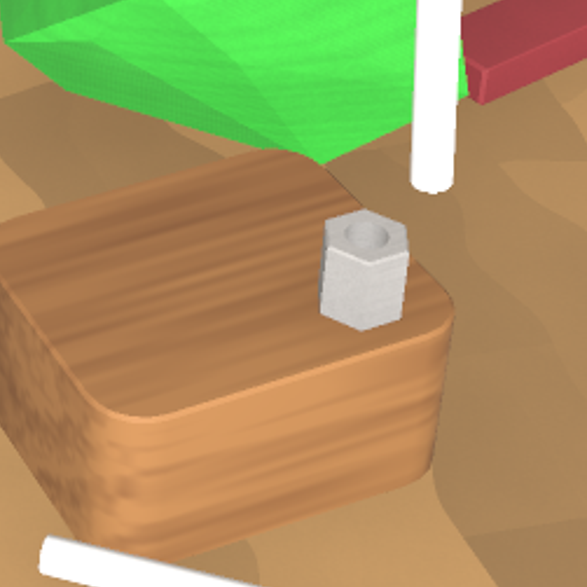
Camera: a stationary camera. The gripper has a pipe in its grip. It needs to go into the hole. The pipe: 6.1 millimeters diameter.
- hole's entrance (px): (366, 235)
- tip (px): (431, 180)
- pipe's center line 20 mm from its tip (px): (436, 68)
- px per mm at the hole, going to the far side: 4.1
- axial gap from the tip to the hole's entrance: 12 mm
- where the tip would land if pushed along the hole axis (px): (422, 243)

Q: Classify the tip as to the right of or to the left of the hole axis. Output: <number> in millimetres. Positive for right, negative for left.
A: 8

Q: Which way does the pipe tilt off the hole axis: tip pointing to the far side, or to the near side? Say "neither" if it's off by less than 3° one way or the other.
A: neither

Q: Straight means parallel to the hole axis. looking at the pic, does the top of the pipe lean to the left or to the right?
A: left

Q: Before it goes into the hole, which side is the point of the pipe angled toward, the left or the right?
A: It's angled toward the right.
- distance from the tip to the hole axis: 8 mm
